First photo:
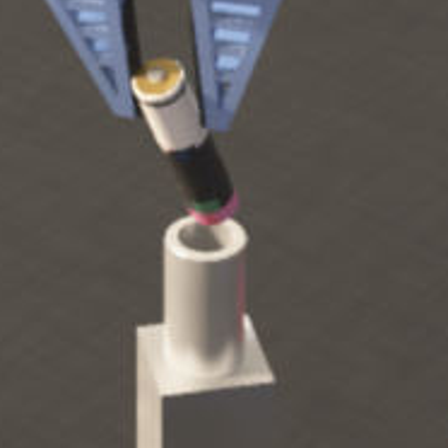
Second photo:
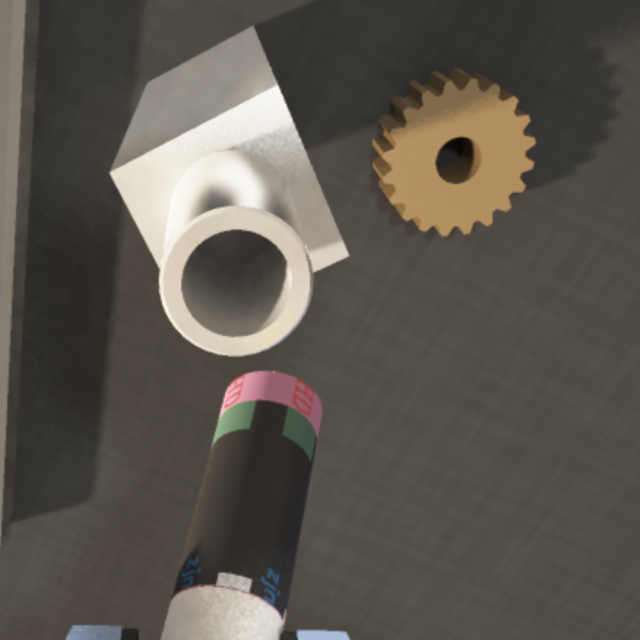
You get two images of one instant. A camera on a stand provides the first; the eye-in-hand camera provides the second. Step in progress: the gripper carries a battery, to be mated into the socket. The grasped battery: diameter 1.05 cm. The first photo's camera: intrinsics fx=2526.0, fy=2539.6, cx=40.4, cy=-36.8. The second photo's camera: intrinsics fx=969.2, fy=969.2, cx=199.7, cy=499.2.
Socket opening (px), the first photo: [206, 236]
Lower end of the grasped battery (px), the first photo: [215, 206]
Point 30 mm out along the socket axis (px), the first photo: [207, 117]
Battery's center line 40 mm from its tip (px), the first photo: [162, 89]
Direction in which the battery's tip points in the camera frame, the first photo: [0.31, 0.65, 0.69]
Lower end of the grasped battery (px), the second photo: [273, 403]
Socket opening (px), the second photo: [236, 284]
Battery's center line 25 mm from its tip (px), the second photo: [229, 601]
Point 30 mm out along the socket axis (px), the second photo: [243, 392]
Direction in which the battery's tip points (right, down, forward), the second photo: [0.21, -0.79, 0.58]
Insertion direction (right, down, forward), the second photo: [0.01, -0.51, 0.86]
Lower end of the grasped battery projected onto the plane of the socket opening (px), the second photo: [267, 354]
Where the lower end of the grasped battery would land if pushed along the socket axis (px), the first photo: [214, 260]
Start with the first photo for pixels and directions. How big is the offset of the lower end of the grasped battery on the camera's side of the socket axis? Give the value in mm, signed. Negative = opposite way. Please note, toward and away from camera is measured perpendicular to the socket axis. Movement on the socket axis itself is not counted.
+9
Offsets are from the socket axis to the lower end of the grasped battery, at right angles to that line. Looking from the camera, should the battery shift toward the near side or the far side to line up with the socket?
Far side
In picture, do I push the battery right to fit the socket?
No
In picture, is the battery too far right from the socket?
Yes
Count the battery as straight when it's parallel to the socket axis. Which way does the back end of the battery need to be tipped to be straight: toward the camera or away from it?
The back end needs to be tipped away from the camera.
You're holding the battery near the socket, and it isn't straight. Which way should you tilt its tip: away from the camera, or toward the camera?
toward
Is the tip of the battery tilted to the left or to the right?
The tip is tilted to the right.
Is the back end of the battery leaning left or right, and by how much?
Left, 15.8°
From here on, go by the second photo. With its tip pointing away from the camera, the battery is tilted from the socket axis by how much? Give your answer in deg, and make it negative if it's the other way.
-21.3
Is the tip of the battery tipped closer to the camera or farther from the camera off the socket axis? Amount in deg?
Closer, 21.3°
